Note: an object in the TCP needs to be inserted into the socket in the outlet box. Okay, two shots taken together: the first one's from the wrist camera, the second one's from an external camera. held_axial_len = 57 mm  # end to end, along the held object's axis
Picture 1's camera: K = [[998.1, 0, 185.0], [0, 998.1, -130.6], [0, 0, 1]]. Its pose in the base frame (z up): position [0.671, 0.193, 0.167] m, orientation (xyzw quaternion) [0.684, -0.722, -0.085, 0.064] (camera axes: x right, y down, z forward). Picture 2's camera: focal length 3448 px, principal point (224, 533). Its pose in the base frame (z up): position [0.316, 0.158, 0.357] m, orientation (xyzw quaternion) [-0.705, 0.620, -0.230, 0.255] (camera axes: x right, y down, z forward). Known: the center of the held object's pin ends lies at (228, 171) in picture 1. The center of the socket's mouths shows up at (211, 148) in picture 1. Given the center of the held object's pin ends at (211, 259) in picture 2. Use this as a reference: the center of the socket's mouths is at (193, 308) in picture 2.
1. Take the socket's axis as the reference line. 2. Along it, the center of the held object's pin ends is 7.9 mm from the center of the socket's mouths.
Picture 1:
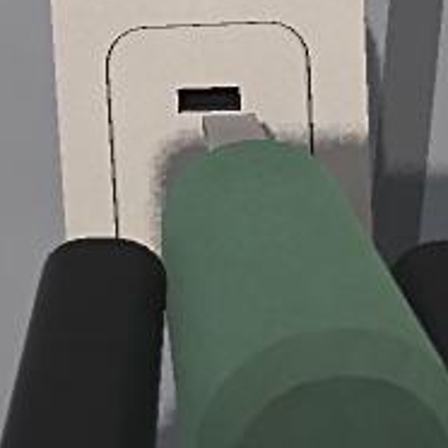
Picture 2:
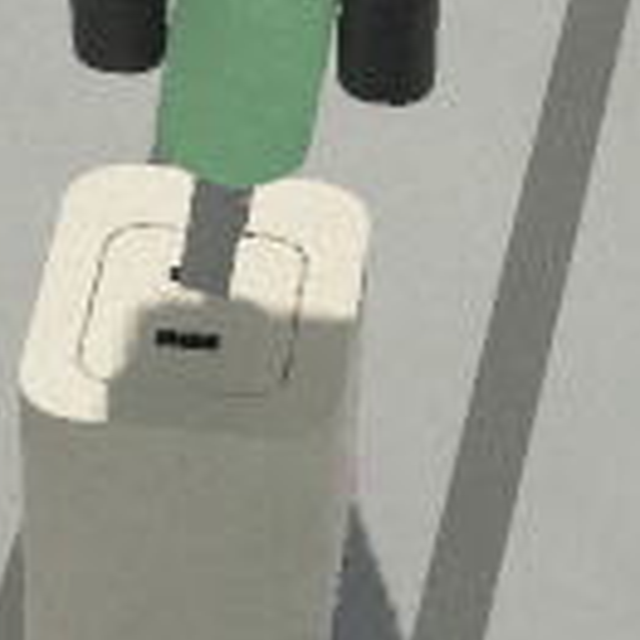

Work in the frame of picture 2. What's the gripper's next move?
Swing the object's tail end 6° left, pivoting on its tip. Turn it 3° counterclockwise, as seen from its tail end. Move the object 2.1 mm left. Then guide it straight in.

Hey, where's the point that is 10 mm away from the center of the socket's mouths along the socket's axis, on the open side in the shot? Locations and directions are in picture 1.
(211, 179)

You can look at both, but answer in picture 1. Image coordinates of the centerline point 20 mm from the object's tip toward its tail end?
(253, 248)

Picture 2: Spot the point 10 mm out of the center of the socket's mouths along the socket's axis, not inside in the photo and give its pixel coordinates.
(195, 244)

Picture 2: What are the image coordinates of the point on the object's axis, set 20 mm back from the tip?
(234, 129)

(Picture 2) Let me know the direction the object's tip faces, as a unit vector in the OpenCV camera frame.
[-0.14, 0.72, 0.68]

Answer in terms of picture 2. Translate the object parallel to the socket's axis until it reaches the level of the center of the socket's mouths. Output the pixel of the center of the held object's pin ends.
(210, 309)

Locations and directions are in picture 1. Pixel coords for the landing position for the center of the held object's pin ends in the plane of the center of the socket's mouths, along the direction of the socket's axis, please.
(227, 147)
